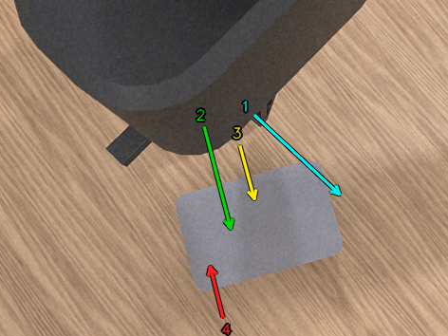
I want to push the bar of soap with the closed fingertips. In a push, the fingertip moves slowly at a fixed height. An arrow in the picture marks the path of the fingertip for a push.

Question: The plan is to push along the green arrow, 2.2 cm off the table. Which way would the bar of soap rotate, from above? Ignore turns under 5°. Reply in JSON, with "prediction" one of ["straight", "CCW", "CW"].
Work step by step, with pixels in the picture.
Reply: The push goes from (204, 127) to (230, 228).
In the picture, it goes mostly down.
The center of mass is at (259, 224).
The push's line passes left of the center of mass.
Pushing down, left of the center of mass, turns it counterclockwise.
Answer: {"prediction": "CCW"}
